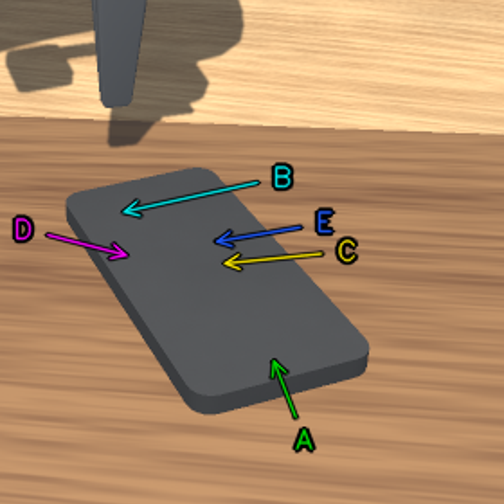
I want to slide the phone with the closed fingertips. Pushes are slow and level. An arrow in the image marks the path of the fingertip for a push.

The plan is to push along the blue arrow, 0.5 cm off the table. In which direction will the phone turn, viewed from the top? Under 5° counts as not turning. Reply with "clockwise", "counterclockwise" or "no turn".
counterclockwise
